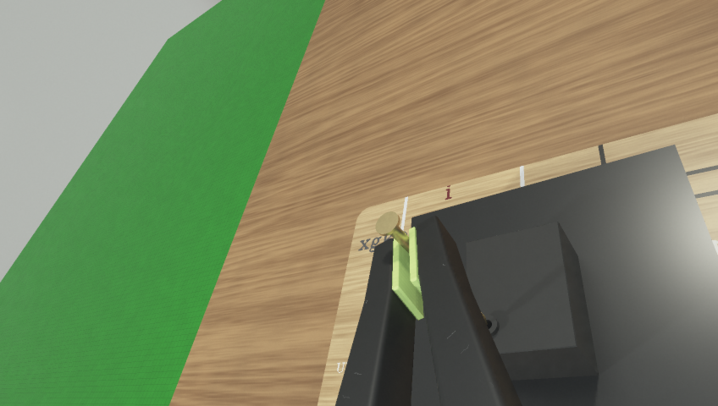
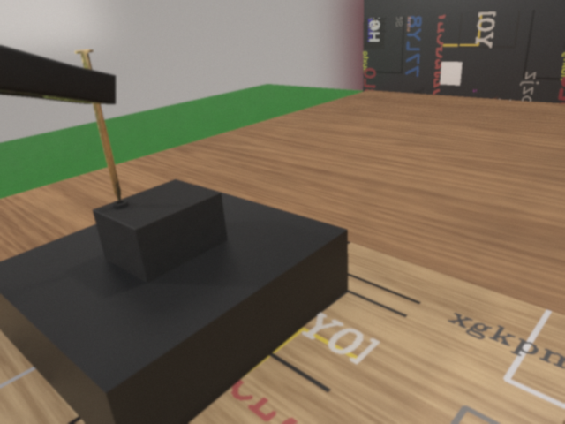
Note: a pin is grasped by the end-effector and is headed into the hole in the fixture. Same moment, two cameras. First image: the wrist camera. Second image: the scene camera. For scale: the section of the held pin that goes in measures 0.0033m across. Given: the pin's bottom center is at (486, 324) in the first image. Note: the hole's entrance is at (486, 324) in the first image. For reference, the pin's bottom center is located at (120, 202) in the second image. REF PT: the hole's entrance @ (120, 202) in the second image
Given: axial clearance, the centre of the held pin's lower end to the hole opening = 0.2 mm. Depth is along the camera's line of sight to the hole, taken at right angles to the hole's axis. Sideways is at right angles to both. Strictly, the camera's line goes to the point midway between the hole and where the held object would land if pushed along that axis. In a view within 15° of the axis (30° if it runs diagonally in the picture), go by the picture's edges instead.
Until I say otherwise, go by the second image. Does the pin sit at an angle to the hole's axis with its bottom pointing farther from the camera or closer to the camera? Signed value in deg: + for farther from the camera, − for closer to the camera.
1
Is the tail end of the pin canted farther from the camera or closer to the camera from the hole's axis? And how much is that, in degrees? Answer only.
1° closer
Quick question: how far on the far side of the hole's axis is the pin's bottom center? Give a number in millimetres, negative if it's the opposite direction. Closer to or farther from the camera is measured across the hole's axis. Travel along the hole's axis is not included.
0.0
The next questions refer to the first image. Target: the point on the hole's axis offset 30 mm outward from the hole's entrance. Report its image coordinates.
(450, 287)
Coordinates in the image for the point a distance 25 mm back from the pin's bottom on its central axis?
(457, 294)
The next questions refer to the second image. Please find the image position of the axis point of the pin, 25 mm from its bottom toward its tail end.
(108, 152)
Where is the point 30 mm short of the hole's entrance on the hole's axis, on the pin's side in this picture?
(105, 142)
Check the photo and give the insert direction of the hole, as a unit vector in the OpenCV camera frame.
[0.07, 0.91, 0.41]
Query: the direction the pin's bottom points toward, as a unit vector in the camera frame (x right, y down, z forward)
[0.07, 0.91, 0.42]
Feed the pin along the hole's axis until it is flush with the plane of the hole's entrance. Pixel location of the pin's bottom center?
(120, 202)
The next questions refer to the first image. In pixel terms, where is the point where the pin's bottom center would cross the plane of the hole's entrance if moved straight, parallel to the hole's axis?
(486, 324)
